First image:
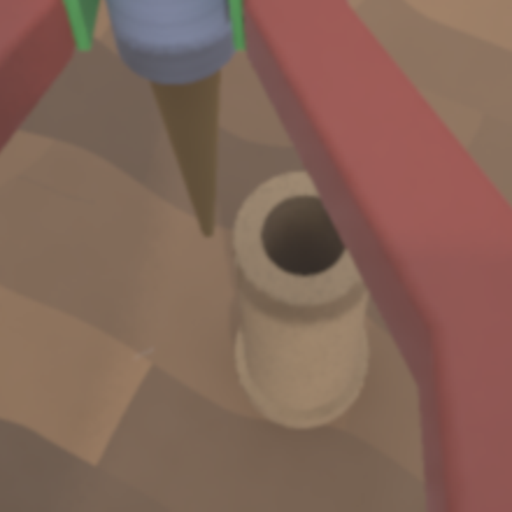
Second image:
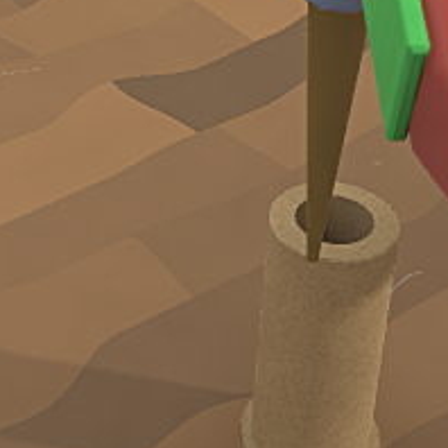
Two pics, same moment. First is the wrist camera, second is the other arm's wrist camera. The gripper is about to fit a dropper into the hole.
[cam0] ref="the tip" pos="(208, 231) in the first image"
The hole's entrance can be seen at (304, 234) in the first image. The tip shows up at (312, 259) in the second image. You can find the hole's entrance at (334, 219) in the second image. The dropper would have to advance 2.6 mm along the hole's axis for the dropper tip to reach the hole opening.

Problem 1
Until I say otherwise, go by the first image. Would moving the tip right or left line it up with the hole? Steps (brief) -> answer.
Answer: Tip at (208, 231), hole at (304, 234)
Gap along the axis ≈ 2.6 mm
Pushed straight in, it lands at (209, 238)
Its miss has a component of 95.4 px left
Scale that way ≈ 6.26 px/mm
Offset = 95.4 / 6.26 = 15.2 mm
=> right
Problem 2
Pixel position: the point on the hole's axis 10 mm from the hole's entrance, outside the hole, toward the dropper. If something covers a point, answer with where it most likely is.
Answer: (305, 205)
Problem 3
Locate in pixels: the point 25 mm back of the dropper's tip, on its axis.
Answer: (196, 150)
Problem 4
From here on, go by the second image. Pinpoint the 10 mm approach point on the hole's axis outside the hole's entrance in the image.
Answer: (339, 173)
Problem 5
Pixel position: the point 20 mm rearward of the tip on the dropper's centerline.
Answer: (322, 161)
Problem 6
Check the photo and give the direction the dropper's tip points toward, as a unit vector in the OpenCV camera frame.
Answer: [-0.01, 0.87, 0.50]
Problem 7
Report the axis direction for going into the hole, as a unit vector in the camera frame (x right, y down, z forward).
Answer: [-0.01, 0.87, 0.50]
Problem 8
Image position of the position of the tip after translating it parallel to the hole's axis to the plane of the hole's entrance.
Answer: (311, 271)
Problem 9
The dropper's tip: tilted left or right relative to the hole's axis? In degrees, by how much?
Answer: 0°
